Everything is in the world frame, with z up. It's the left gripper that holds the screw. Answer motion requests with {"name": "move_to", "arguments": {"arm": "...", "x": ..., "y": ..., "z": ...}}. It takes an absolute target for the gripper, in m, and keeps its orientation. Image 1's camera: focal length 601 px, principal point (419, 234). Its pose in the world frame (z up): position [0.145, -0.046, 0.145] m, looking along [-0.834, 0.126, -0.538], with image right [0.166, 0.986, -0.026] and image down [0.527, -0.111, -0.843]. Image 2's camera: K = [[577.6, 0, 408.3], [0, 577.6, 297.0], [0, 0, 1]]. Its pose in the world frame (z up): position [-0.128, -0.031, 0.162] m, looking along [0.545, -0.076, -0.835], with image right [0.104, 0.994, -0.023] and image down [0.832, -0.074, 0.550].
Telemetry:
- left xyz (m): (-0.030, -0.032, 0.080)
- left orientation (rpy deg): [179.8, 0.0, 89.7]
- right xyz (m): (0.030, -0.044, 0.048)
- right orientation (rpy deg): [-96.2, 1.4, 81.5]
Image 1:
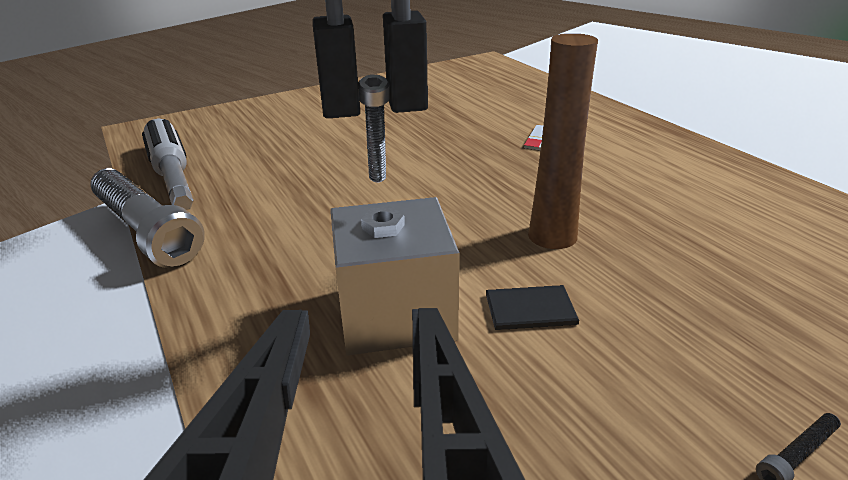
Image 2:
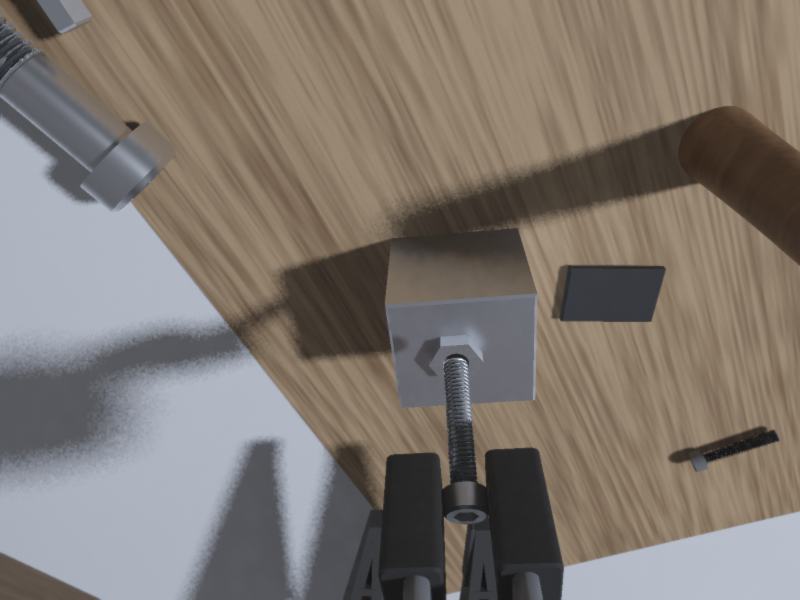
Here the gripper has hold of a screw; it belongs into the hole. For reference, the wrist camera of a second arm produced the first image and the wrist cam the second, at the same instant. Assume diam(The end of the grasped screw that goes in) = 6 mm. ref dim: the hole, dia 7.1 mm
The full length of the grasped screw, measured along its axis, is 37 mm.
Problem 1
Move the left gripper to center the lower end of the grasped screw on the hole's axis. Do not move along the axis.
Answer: {"name": "move_to", "arguments": {"arm": "left", "x": -0.021, "y": -0.032, "z": 0.080}}

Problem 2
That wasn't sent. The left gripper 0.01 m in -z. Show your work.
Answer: Now at (-0.030, -0.032, 0.080)
Move by (0.000, 0.000, -0.010)
x: -0.030 + 0.000 = -0.030
y: -0.032 + 0.000 = -0.032
z: 0.080 - 0.010 = 0.070
=> {"name": "move_to", "arguments": {"arm": "left", "x": -0.030, "y": -0.032, "z": 0.070}}
